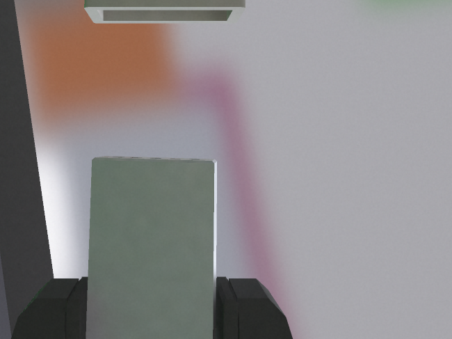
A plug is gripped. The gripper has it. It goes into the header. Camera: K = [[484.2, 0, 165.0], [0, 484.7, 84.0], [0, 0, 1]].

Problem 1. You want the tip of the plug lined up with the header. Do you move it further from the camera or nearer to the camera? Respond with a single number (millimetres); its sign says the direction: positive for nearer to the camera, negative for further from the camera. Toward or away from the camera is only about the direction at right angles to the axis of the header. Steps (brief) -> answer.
Tip at (155, 158), header at (164, 15)
Gap along the axis ≈ 17.8 mm
Pushed straight in, it lands at (155, 22)
Its miss has a component of 6.8 px further from the camera
Scale that way ≈ 1.8 px/mm
Offset = 6.8 / 1.8 = 3.8 mm
So: 3.8
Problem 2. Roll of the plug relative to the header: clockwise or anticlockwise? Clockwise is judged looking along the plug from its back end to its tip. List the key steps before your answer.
Across its tip, its midline runs from (97, 156) to (215, 159)
Matched to the header, that would run from (95, 157) to (215, 159)
So it's rolled about 10° anticlockwise
So: anticlockwise
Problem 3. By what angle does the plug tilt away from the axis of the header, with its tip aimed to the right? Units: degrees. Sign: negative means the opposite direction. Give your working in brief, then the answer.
Tip at (155, 158)
20 mm back along its center line: (152, 319)
If it were straight, that would be at (155, 319)
The difference has a component of 3.1 px to the left
At about 8.0 px/mm, that's 3.1 / 8.0 = 0.4 mm
Its back end leans asin(0.4 / 20) = 1° that way, so its tip points to the right
So: 1
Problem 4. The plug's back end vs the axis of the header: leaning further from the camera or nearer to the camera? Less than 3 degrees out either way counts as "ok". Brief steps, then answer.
Tip at (155, 158)
20 mm back along its center line: (152, 319)
If it were straight, that would be at (155, 319)
The difference has a component of 0.0 px nearer to the camera
At about 3.08 px/mm, that's 0.0 / 3.08 = 0.0 mm
Its back end leans asin(0.0 / 20) = 0° that way
So: ok
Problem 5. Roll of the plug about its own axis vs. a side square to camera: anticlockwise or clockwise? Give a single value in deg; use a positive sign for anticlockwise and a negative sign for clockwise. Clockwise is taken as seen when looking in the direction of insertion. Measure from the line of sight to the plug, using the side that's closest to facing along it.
11
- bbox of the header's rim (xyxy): [97, 10, 232, 21]
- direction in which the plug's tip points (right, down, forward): [0.02, -0.99, 0.10]
